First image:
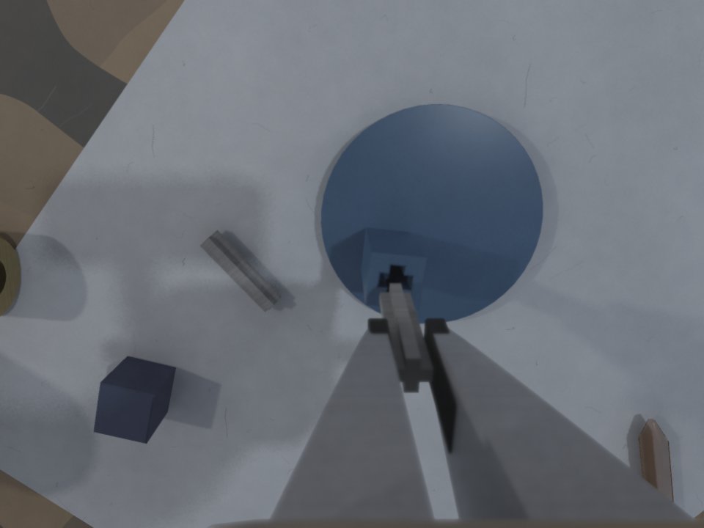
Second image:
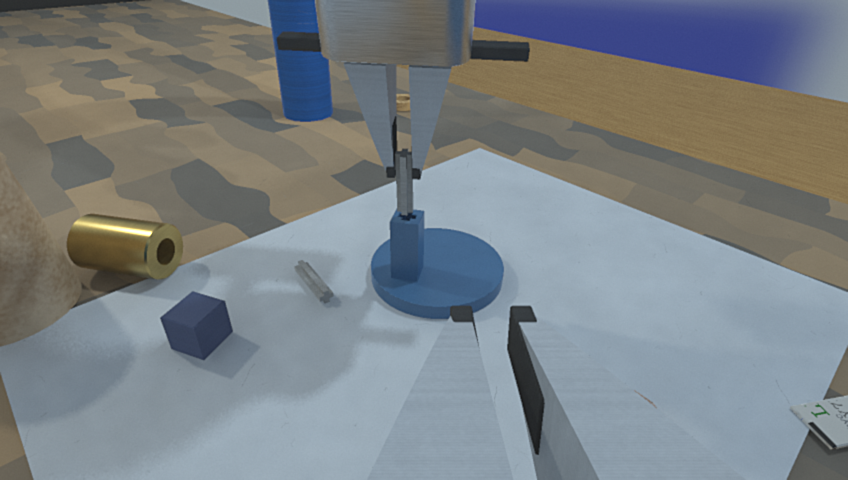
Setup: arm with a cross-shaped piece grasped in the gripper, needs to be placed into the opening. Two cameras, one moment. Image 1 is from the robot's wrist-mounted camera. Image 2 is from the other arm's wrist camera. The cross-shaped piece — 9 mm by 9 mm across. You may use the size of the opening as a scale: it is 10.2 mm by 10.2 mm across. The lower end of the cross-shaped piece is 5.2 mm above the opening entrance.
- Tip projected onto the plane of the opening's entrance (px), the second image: (405, 218)
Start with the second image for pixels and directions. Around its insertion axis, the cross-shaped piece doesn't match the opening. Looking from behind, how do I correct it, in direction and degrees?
Clockwise by 6°
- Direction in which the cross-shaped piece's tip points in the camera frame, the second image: [-0.01, 0.76, 0.65]
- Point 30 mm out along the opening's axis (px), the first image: (409, 319)
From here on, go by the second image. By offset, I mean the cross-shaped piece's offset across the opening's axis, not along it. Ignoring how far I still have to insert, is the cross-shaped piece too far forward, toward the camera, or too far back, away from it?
It's too far forward.
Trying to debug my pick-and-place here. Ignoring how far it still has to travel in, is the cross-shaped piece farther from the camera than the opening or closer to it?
Closer
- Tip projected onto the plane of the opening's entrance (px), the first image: (392, 291)
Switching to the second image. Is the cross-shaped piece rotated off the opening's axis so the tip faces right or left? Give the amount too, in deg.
1 degree right
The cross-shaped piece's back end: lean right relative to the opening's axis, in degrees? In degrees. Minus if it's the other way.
-1
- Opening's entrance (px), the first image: (395, 282)
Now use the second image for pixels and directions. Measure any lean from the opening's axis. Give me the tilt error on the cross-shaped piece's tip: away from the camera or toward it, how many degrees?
Away from the camera, 7°
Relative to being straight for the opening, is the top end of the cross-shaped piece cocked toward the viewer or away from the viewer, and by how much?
Toward the viewer, 7°
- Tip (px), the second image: (405, 210)
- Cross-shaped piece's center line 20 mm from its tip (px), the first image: (402, 332)
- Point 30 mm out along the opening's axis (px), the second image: (407, 169)
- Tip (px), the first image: (394, 297)
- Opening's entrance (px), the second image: (407, 215)
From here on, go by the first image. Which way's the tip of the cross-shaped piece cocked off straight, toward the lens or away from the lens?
Toward
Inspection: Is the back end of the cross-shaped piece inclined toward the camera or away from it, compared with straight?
The back end is inclined 7° away from the camera.
